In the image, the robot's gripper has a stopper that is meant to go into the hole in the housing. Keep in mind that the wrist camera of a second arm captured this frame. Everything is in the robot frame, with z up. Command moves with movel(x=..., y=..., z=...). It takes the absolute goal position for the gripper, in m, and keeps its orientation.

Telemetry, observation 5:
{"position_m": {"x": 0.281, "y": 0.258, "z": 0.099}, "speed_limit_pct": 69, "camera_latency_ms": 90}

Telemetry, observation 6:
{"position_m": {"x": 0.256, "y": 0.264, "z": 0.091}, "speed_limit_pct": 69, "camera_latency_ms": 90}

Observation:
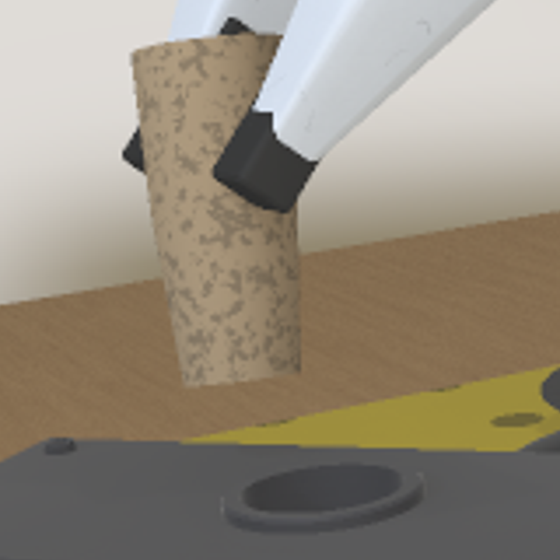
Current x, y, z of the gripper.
{"x": 0.256, "y": 0.264, "z": 0.091}

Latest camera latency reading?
90 ms

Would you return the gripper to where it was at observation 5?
movel(x=0.281, y=0.258, z=0.099)
